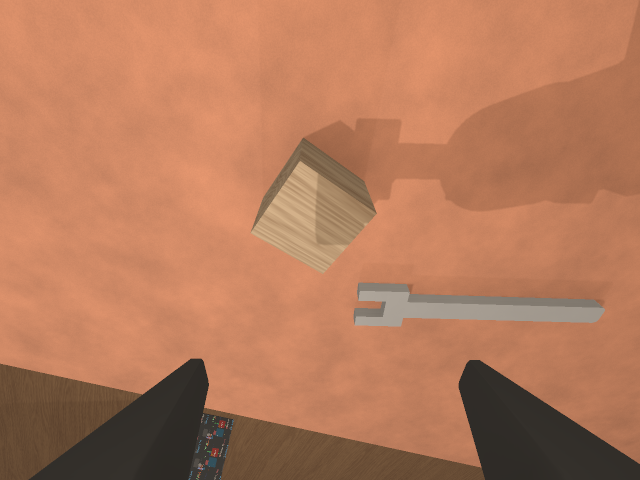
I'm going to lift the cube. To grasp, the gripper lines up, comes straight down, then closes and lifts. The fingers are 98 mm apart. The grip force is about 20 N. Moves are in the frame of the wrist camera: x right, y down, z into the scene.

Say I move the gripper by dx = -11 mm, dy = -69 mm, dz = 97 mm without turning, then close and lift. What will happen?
It's held firmly, and lifts cleanly.

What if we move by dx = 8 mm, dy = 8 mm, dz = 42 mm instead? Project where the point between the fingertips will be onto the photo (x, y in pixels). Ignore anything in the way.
(348, 353)

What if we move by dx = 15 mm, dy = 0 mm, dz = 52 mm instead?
(358, 331)

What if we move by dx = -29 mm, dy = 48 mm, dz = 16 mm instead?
(266, 467)

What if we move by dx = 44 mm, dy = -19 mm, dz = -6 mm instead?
(458, 326)
